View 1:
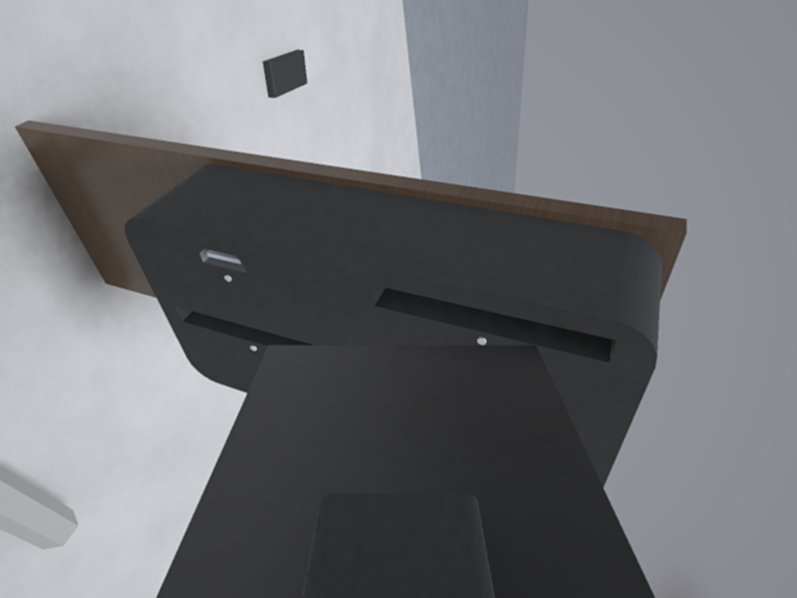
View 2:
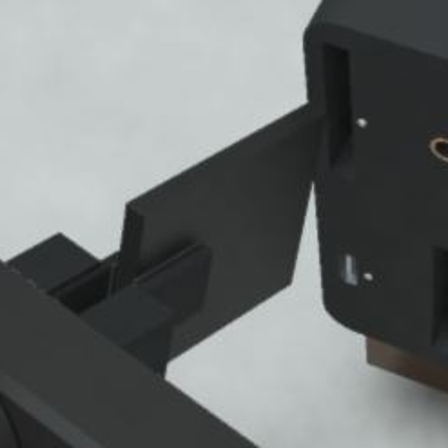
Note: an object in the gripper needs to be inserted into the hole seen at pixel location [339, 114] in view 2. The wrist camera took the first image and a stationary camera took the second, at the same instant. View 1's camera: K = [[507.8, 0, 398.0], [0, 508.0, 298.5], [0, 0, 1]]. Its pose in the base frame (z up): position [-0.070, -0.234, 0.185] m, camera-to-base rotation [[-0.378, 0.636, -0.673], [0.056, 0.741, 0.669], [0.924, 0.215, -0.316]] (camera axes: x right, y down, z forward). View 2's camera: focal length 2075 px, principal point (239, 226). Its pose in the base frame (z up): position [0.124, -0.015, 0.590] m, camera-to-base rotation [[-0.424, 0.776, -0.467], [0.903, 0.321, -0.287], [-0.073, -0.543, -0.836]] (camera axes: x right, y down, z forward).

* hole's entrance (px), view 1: (483, 321)
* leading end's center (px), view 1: (402, 357)
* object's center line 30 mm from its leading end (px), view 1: (403, 461)
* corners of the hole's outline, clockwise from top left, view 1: (371, 284), (616, 340), (609, 362), (373, 305)
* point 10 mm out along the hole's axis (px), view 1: (471, 352)
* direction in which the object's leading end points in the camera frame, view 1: [0.00, -0.43, 0.90]
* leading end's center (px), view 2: (300, 195)
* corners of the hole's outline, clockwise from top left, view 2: (321, 41), (348, 50), (354, 181), (330, 172)
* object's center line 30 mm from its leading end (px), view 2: (222, 242)
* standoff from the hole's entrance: 18.7 mm
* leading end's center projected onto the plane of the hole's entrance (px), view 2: (330, 139)
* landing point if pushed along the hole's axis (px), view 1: (432, 300)
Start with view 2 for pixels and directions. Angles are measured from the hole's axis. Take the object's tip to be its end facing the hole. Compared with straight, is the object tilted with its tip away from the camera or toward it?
It's tilted with its tip away from the camera.
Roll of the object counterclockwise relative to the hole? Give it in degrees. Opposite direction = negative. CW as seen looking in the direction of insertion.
0
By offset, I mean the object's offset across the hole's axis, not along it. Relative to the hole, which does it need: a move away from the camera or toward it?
toward
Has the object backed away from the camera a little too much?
Yes
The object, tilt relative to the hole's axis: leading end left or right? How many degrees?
right, 22 degrees
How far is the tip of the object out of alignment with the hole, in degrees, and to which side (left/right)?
22 degrees, right
